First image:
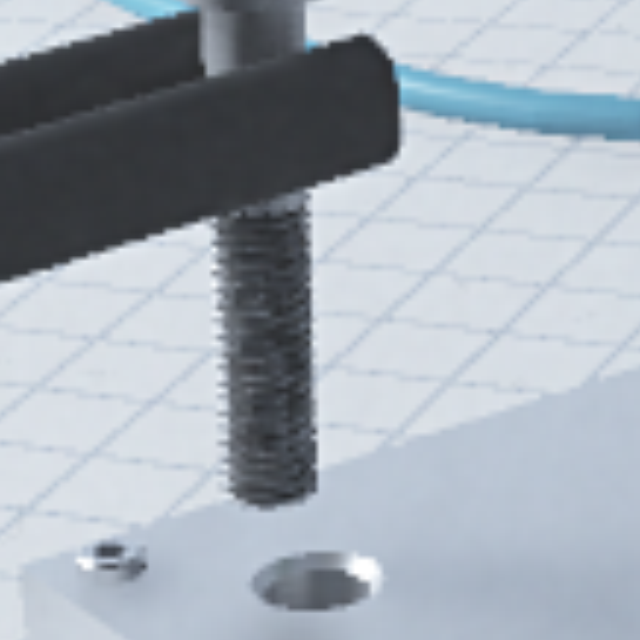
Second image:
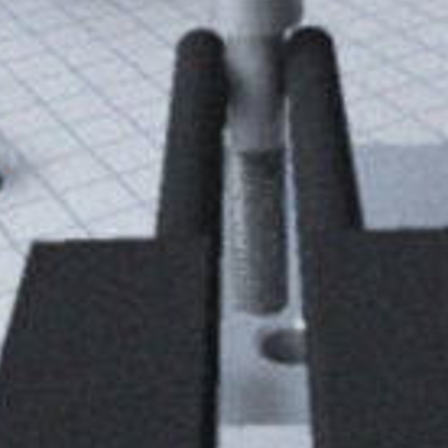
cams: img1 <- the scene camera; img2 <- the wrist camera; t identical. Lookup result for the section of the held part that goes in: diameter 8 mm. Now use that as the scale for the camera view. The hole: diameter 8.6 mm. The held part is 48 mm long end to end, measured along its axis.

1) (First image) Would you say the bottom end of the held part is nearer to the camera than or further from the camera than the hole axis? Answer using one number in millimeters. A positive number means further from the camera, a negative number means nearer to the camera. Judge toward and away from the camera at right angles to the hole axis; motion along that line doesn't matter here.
3
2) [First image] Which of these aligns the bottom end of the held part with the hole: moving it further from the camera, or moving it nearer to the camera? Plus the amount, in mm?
nearer, 3 mm
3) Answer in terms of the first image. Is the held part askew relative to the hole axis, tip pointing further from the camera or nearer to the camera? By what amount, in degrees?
nearer, 1 deg
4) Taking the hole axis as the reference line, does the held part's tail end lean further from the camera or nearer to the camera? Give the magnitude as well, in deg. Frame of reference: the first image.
further, 1 deg
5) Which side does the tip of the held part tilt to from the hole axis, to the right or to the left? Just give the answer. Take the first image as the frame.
left
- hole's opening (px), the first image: (316, 581)
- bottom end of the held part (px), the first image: (269, 491)
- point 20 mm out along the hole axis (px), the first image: (300, 348)
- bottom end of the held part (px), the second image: (260, 304)
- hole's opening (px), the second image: (291, 340)
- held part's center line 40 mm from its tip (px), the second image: (255, 30)
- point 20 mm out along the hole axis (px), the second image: (289, 213)
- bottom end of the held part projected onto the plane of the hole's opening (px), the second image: (261, 347)
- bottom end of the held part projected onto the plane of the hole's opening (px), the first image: (274, 568)
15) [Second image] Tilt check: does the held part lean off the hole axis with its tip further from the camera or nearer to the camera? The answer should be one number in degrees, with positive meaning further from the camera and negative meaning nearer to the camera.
-2
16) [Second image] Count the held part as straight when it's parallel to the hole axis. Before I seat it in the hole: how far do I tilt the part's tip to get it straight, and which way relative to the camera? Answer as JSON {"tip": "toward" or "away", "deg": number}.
{"tip": "away", "deg": 2}
